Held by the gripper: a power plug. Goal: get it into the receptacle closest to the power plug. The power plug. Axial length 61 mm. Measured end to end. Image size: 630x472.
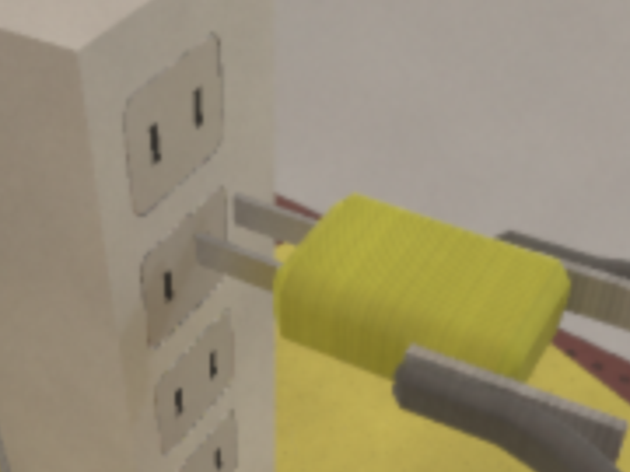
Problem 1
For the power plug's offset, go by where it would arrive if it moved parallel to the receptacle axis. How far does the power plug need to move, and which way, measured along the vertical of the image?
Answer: 8.7 mm toward the bottom

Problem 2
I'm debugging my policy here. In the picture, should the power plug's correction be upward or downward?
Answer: Downward

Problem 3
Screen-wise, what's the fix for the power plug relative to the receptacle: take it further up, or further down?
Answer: Take it further down on the screen.
